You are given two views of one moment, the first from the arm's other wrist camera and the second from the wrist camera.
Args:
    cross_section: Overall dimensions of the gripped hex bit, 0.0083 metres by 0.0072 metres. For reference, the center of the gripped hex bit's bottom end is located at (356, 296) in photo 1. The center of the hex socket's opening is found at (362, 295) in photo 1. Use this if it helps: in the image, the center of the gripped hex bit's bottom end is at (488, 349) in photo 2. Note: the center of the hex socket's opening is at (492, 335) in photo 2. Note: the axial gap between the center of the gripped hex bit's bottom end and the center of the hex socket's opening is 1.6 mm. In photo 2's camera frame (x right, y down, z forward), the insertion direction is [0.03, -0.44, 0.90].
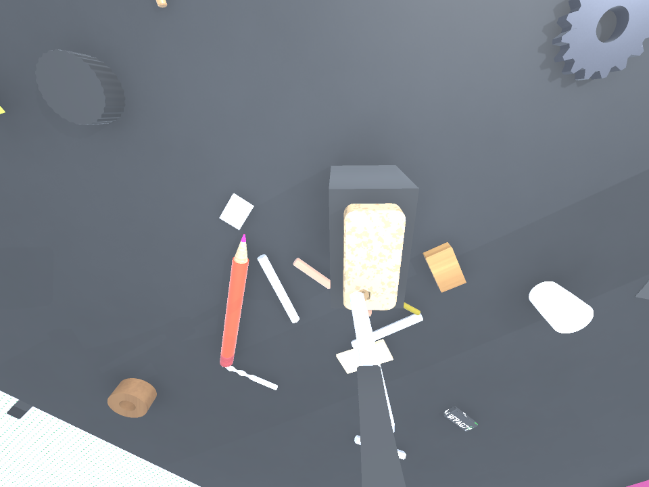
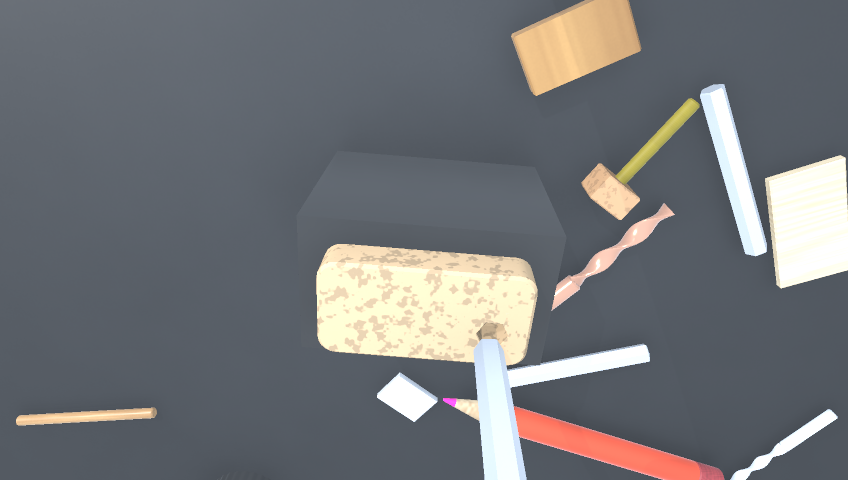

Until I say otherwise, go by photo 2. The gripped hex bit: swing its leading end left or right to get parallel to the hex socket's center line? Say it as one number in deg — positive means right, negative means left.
0.9
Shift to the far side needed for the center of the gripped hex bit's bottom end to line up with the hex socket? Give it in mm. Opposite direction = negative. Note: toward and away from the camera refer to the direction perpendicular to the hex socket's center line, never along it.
-3.3
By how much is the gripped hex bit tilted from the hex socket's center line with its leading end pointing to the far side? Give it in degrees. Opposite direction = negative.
3.2
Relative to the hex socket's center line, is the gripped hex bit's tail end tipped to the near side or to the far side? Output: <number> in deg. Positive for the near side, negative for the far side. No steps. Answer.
3.2
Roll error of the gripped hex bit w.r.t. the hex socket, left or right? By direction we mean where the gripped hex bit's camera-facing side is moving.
Left
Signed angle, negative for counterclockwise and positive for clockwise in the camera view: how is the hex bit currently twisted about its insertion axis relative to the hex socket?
-3.9°
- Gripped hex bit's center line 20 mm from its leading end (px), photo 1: (361, 322)
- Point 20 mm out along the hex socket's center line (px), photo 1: (366, 321)
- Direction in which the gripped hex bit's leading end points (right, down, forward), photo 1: [-0.04, -0.45, 0.89]
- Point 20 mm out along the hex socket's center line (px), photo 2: (498, 384)
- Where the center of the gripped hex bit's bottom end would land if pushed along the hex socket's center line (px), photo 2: (487, 345)
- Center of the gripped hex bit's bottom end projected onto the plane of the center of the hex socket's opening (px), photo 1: (356, 294)
